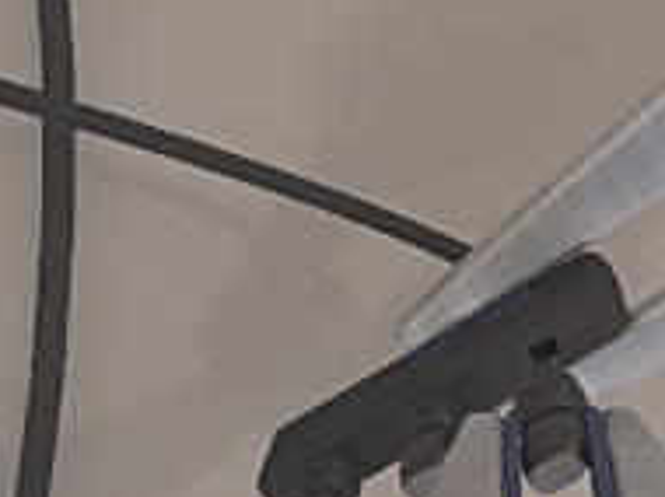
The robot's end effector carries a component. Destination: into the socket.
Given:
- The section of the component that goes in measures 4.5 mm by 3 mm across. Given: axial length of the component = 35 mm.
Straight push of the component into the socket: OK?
Yes. It's lined up and straight, so push it straight in.
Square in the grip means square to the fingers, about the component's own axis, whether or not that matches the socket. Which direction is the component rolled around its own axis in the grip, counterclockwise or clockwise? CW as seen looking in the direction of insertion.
Counterclockwise
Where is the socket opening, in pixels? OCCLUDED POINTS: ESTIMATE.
(544, 350)
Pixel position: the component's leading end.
(546, 368)
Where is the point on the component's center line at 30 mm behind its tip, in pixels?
(554, 455)
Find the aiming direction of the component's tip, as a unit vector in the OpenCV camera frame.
[0.00, -0.31, 0.95]
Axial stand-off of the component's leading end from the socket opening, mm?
8 mm
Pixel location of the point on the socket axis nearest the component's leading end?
(546, 369)
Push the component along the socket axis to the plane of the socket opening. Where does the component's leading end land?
(544, 349)
